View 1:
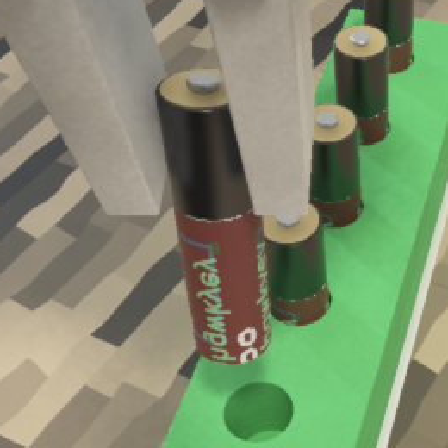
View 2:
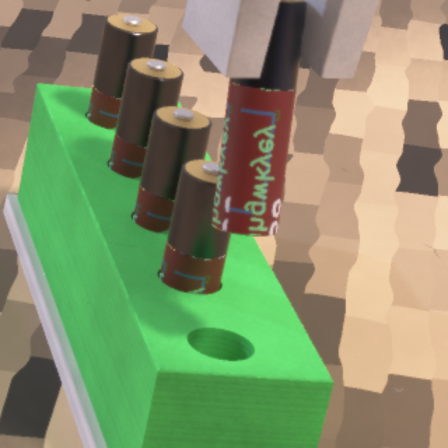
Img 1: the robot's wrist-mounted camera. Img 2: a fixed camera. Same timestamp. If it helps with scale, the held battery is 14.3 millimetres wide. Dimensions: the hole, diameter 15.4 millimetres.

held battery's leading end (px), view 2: [244, 229]
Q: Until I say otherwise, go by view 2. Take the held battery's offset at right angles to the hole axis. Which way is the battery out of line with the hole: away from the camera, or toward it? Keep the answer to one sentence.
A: It is out of line toward the camera.
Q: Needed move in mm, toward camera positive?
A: -1 mm
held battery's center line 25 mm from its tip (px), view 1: [220, 228]
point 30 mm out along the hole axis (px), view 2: [248, 221]
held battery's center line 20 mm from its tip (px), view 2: [256, 137]
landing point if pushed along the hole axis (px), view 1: [253, 415]
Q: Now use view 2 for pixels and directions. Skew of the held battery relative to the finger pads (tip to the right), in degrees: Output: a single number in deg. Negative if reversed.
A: -3
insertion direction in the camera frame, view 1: [-0.01, 0.55, 0.83]
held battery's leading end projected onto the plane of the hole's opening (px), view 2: [218, 346]
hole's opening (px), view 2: [220, 344]
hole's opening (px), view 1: [258, 411]
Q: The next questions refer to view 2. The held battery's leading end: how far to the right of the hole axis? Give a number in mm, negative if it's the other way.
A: 0
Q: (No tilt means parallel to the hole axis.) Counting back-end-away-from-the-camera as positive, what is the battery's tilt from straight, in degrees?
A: 12 degrees
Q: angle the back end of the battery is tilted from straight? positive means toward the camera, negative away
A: -12°
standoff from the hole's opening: 29 mm
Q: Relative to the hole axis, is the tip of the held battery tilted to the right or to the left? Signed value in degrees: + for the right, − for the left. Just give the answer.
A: 5
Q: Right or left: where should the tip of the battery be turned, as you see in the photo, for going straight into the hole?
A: left
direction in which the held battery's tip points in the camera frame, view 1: [-0.05, 0.73, 0.68]
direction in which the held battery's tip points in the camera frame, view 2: [-0.12, 0.96, 0.24]
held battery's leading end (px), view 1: [233, 339]
